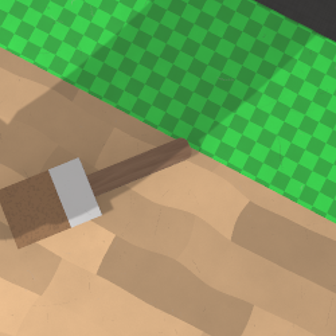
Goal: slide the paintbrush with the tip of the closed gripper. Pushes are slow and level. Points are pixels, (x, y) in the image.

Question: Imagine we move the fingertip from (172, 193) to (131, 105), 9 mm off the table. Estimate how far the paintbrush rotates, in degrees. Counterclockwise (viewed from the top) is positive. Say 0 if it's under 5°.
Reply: 34
